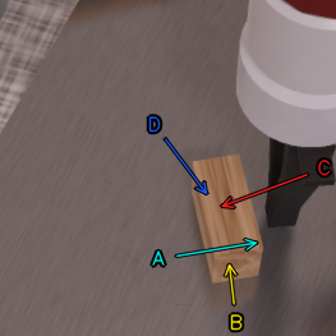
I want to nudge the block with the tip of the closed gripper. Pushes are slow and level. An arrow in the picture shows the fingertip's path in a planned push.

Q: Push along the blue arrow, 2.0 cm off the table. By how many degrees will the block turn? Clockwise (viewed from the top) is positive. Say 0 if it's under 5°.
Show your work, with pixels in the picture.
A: The push goes from (165, 138) to (206, 193).
In the picture, it goes mostly down.
The center of mass is at (225, 218).
The push's line passes through the center of mass.
Pushing down, through the center of mass, slides it with almost no turn.
Answer: 0
